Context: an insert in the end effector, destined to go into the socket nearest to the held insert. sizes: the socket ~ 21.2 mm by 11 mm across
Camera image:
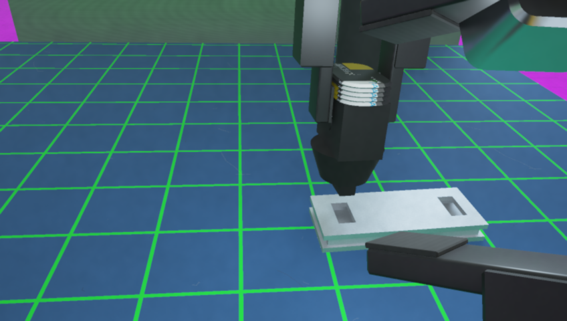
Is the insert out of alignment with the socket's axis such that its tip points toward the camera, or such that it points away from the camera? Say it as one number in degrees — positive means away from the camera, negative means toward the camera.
-5
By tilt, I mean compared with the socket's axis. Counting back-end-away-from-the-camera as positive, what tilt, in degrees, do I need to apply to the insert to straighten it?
-5 degrees
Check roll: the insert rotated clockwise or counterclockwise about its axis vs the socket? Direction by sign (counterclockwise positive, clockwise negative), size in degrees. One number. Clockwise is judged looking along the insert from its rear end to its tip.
3
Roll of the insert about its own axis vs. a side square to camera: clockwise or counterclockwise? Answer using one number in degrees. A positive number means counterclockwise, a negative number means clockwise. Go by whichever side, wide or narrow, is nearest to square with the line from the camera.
21
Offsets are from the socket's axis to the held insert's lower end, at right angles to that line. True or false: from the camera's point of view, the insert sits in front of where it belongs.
False
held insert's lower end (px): (342,188)
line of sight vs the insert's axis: 62°
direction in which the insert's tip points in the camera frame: [-0.05, 0.90, 0.42]
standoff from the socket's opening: 13.7 mm
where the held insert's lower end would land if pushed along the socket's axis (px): (339,206)
